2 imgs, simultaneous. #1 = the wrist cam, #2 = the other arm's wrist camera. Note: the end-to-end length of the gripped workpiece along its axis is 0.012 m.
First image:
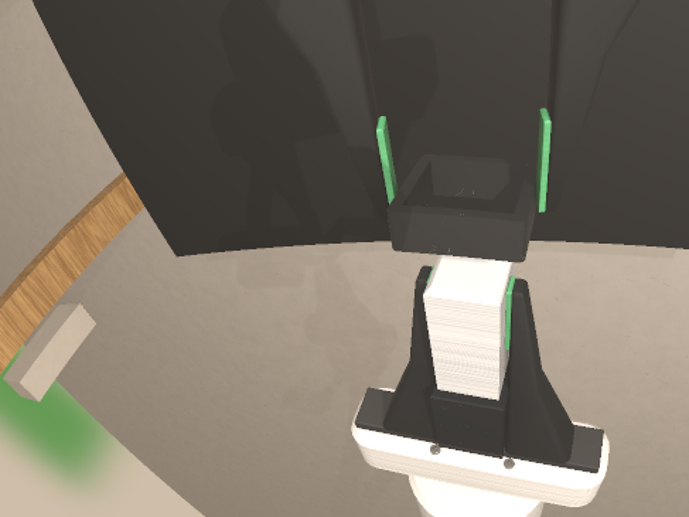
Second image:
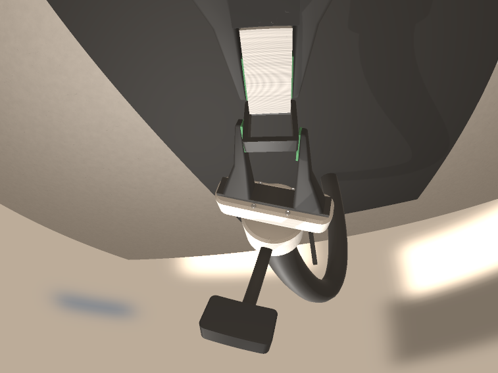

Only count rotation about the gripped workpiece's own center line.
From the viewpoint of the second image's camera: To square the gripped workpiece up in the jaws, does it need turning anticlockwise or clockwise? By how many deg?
clockwise, 13°
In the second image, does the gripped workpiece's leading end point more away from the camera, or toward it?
toward
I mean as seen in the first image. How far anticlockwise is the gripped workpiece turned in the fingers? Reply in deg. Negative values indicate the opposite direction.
-13
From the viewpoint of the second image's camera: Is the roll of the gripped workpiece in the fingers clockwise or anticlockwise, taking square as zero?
anticlockwise
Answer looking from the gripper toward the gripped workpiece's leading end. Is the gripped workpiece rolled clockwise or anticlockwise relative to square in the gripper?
clockwise
